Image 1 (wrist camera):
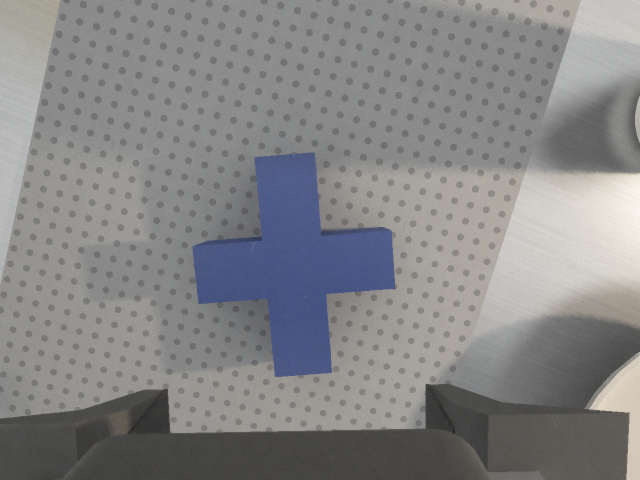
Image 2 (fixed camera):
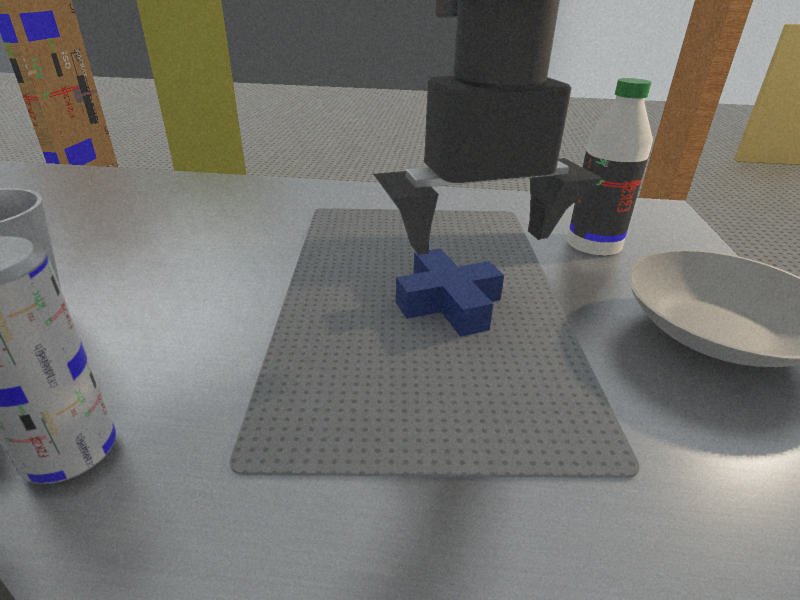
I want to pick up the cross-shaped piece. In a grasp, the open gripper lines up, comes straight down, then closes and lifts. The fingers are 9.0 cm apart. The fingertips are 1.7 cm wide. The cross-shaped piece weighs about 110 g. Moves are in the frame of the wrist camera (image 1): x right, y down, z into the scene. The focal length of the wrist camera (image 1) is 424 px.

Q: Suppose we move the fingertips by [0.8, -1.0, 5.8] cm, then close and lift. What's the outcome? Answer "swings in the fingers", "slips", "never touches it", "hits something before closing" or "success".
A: success

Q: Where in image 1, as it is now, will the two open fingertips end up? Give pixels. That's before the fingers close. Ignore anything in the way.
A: [228, 343] and [413, 339]

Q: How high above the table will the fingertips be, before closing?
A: 2.1 cm

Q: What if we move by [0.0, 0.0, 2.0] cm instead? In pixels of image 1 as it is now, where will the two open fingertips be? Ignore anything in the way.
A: [187, 391] and [412, 387]

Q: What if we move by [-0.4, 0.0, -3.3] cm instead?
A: [112, 460] and [441, 454]

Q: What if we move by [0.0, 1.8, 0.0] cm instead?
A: [169, 461] and [425, 456]

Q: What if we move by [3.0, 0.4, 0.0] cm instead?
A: [253, 421] and [509, 417]

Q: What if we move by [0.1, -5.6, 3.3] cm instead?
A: [198, 250] and [408, 246]

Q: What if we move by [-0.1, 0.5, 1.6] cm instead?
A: [181, 407] and [412, 403]

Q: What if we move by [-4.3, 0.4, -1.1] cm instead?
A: [27, 436] and [302, 431]

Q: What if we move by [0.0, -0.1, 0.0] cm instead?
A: [169, 407] and [425, 402]
